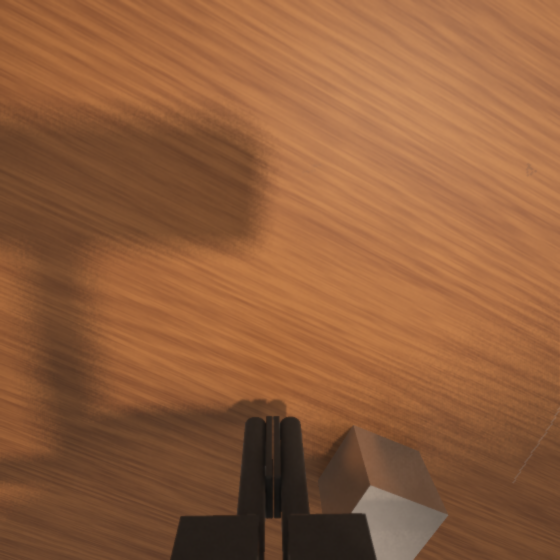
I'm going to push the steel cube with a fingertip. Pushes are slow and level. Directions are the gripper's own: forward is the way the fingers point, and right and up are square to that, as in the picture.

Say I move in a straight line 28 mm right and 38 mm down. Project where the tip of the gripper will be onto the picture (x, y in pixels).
(358, 528)

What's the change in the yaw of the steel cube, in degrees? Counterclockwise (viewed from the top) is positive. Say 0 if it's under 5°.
49

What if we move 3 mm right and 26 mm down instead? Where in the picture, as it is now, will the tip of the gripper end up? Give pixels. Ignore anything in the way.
(283, 501)
